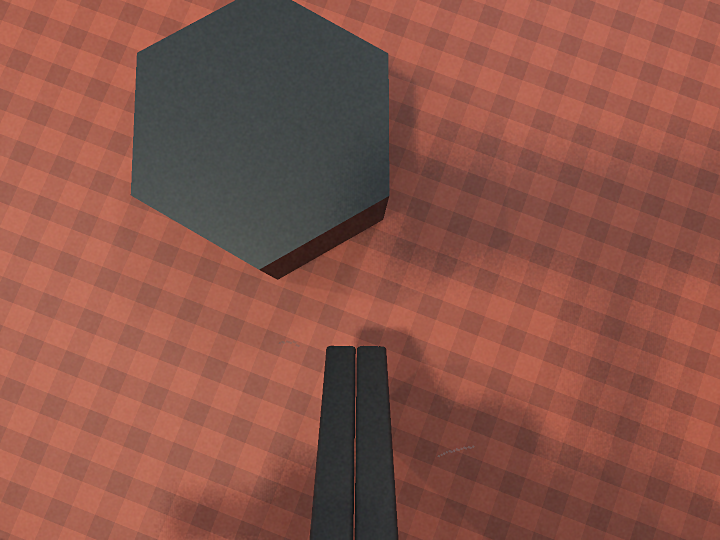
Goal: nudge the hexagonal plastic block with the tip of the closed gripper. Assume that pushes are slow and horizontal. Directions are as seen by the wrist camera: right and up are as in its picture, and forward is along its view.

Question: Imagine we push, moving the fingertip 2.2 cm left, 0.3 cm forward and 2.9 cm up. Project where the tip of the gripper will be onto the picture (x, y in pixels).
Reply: (251, 238)

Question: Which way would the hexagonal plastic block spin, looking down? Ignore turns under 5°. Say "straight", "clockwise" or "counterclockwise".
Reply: clockwise

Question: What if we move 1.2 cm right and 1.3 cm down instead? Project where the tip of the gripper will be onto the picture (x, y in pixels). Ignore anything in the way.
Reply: (414, 447)

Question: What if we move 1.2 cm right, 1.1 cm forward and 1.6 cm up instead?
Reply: (408, 300)
